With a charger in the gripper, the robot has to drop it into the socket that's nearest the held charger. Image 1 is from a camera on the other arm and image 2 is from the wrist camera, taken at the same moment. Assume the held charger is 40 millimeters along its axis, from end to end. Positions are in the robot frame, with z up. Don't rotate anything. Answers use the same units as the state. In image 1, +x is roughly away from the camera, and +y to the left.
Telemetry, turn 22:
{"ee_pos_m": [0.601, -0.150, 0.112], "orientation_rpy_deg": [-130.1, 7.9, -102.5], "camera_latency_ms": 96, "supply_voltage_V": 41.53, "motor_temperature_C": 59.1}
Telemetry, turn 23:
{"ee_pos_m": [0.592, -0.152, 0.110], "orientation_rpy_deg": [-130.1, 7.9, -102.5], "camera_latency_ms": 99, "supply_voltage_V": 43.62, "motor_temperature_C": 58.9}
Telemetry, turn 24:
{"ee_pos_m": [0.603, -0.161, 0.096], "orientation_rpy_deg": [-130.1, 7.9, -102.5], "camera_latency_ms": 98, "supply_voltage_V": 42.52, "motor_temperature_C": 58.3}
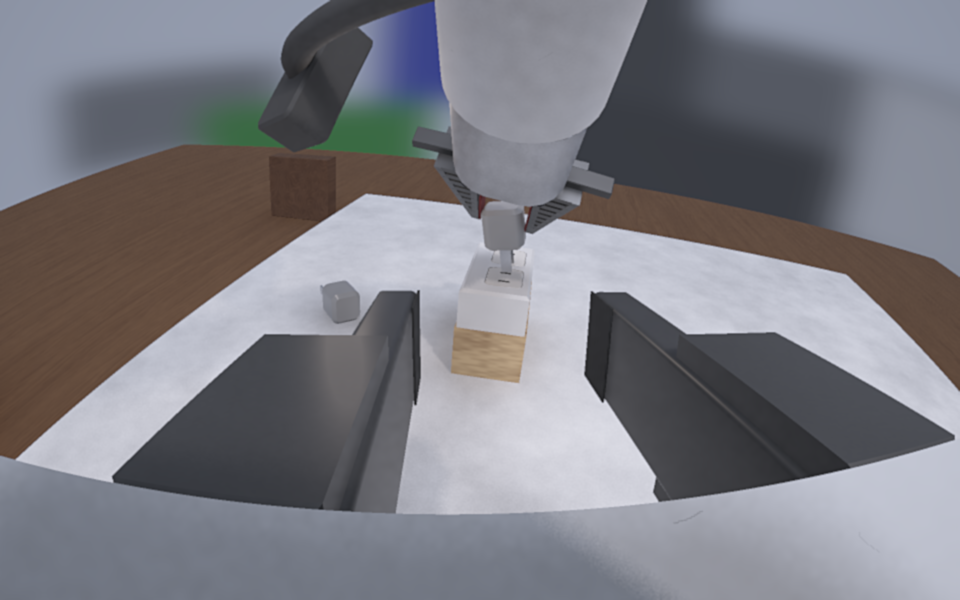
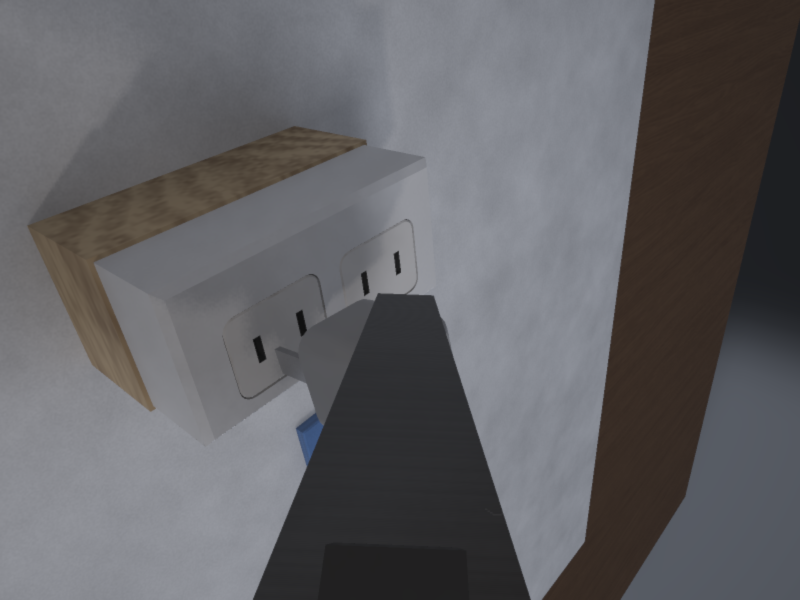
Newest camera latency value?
98 ms

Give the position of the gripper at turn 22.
[0.601, -0.150, 0.112]

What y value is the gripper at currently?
-0.161 m

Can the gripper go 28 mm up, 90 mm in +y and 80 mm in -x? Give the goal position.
[0.523, -0.071, 0.124]
